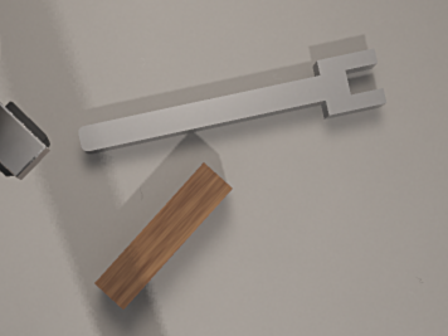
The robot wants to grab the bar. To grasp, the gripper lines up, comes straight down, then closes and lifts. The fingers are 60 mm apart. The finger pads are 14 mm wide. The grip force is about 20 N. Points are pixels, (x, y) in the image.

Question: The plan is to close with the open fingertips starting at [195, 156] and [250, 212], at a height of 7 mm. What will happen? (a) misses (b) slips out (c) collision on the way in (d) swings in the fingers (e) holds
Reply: e
